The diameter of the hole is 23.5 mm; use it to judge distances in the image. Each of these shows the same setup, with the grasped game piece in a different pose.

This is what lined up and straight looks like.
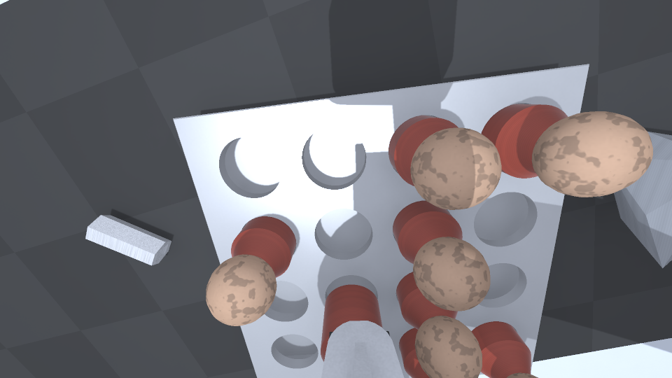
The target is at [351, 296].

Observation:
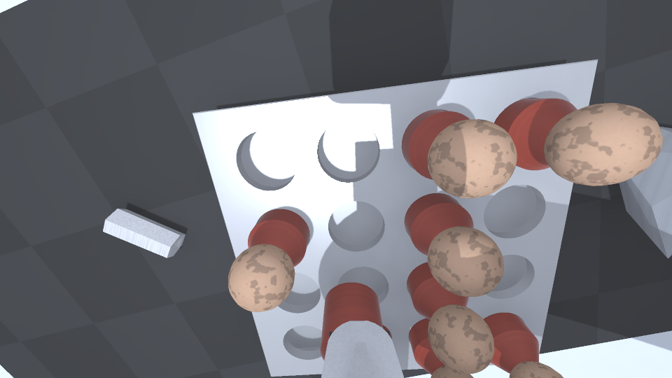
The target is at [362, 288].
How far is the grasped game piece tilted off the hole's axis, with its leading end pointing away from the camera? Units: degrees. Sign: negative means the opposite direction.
-3

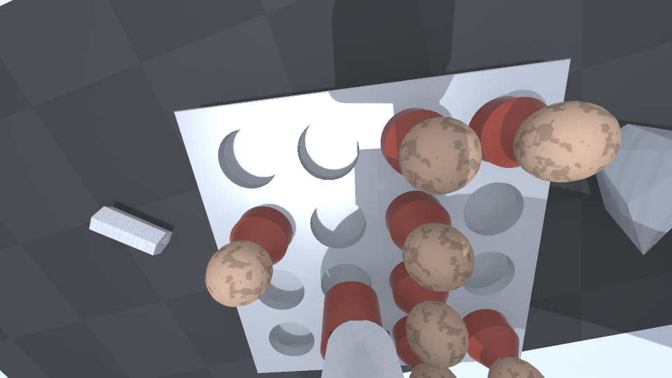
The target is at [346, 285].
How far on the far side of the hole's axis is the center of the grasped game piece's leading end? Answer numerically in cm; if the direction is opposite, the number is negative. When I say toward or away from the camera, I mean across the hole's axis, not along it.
0.0
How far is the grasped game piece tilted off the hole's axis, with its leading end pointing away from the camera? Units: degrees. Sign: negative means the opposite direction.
-4

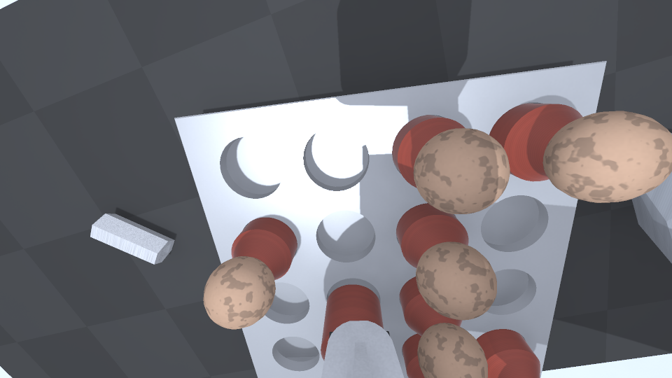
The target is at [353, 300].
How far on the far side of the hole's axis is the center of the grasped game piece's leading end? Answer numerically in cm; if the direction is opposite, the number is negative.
0.0
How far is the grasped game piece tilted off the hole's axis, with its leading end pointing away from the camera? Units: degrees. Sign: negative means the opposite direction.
0

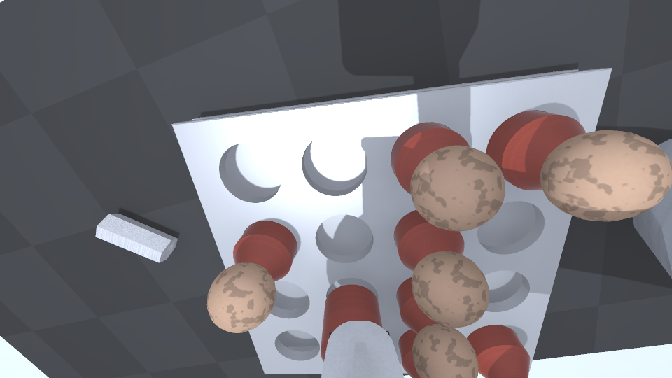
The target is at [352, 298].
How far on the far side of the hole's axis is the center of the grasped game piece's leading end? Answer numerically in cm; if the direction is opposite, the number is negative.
-0.2
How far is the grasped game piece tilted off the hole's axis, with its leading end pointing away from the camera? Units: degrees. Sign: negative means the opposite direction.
4

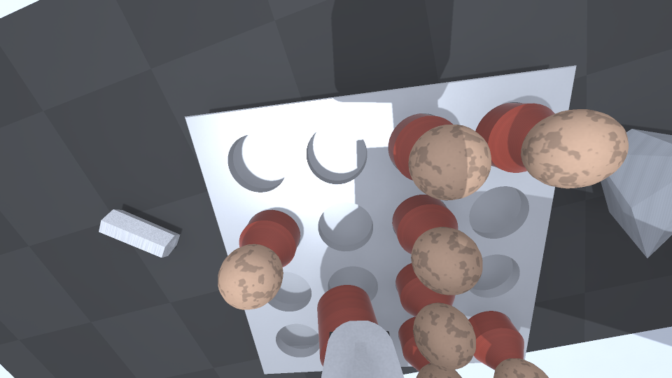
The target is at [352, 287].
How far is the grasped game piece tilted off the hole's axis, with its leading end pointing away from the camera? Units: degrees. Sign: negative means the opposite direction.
0

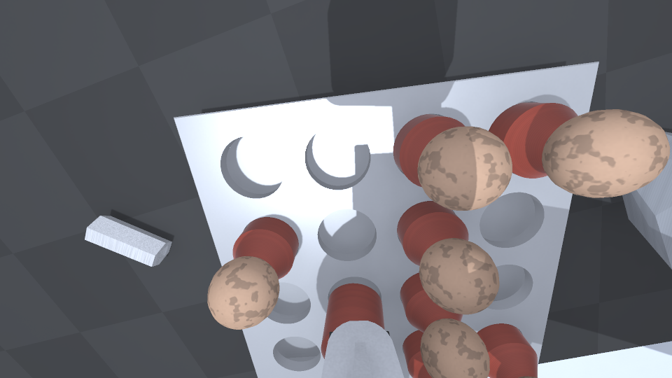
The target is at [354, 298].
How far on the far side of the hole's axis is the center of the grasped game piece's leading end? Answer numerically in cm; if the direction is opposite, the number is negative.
0.0
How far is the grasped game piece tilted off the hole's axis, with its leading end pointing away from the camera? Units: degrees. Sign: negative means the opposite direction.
-1

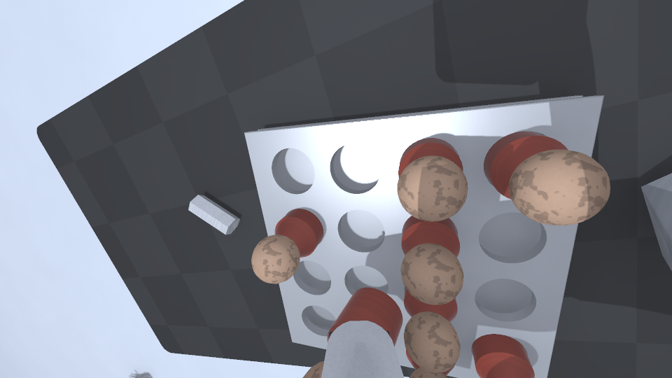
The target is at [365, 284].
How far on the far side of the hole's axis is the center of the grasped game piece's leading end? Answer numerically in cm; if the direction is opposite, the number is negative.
-1.0
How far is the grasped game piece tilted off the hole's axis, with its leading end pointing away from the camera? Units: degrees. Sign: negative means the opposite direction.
1
